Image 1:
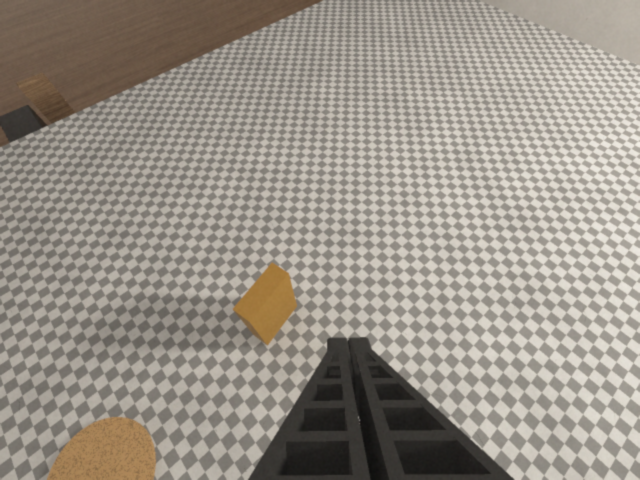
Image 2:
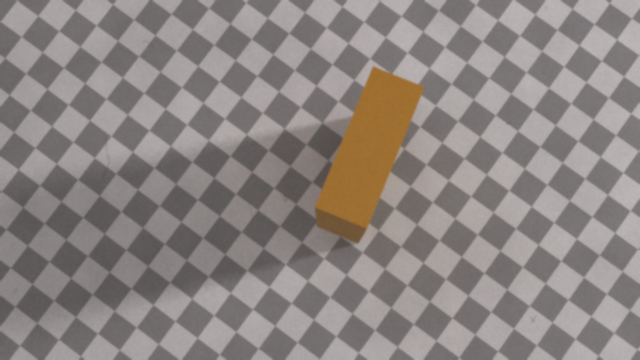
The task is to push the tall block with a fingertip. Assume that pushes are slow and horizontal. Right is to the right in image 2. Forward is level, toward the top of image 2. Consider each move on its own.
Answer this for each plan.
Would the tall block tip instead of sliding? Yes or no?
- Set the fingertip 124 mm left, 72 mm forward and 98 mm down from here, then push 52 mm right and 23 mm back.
Yes
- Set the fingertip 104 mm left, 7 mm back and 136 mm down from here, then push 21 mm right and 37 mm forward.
No
